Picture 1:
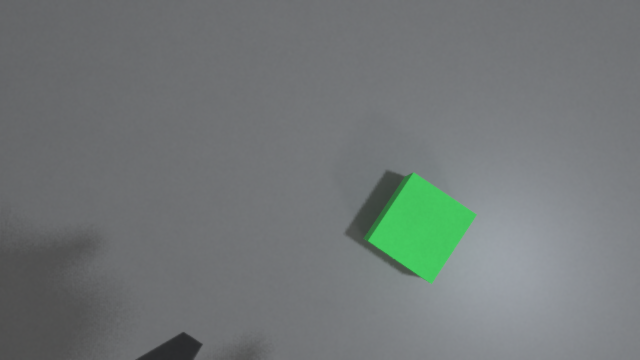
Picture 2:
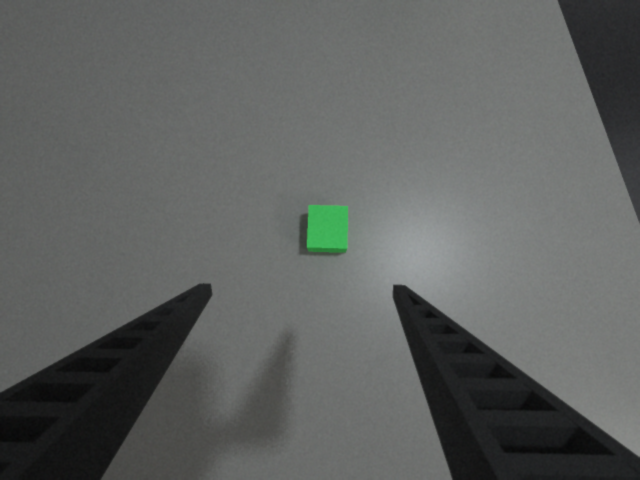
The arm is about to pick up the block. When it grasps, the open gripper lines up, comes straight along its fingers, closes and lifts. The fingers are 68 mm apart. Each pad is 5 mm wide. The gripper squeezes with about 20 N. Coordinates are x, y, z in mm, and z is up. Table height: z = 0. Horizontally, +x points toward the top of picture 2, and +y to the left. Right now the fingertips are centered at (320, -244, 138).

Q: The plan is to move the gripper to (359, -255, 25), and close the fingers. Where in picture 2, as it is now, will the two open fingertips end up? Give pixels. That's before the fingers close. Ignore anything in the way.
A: (284, 242) and (374, 242)

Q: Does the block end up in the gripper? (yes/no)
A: no

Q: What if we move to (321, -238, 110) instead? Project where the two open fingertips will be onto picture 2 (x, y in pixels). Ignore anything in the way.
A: (221, 290) and (367, 291)

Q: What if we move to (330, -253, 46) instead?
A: (276, 279) and (377, 280)

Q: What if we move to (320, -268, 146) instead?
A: (271, 288) and (468, 289)

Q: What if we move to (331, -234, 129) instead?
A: (197, 263) and (361, 264)
